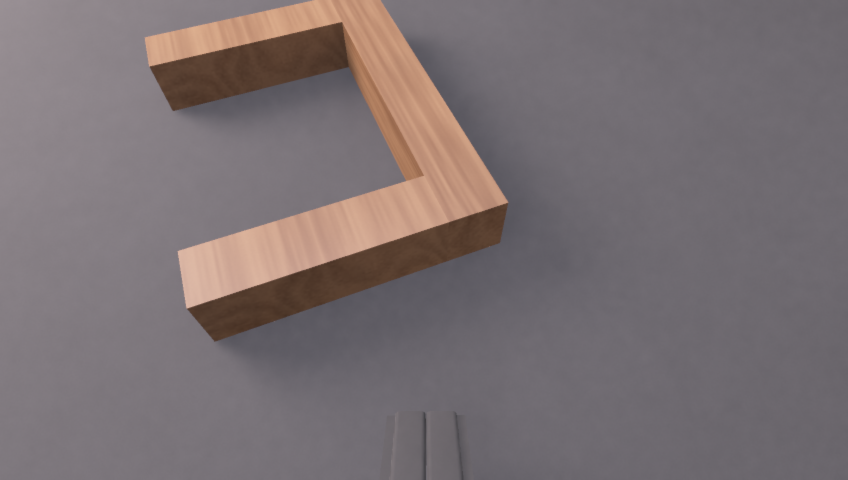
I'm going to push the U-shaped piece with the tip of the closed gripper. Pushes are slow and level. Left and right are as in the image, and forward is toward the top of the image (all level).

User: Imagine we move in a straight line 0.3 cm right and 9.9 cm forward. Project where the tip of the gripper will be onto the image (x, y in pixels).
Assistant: (432, 194)

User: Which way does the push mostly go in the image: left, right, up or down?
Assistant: up

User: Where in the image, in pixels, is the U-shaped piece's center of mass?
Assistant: (339, 123)

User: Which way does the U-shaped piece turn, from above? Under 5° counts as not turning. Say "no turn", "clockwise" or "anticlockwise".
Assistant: anticlockwise
